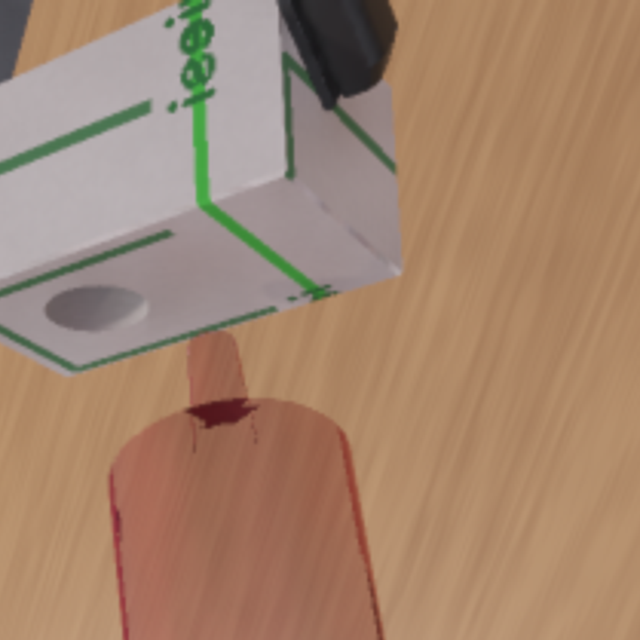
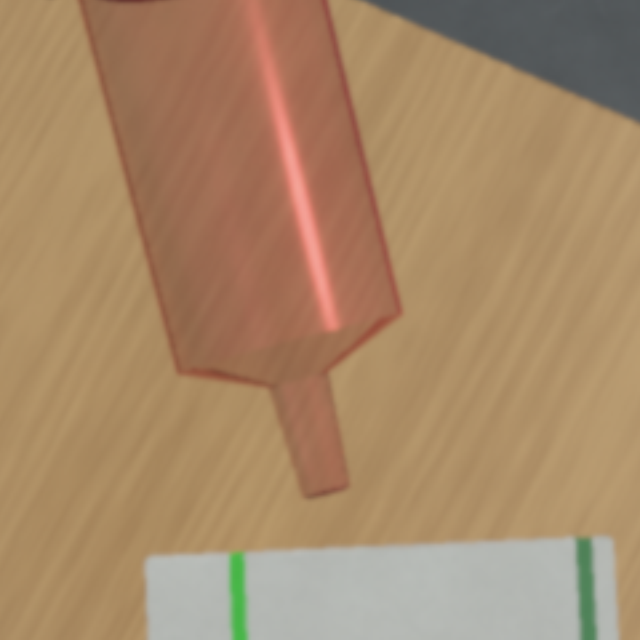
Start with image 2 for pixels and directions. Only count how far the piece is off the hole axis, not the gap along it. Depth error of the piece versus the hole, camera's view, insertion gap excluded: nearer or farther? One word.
farther
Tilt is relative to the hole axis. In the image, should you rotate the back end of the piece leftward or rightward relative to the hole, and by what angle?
Rightward, 11.3°
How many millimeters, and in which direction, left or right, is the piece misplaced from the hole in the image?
10.1 mm, left
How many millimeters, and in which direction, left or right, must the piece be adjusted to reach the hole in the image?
10.1 mm, right
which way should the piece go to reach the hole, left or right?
right
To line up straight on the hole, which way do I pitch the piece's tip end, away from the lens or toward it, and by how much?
Toward the lens, 11.3°
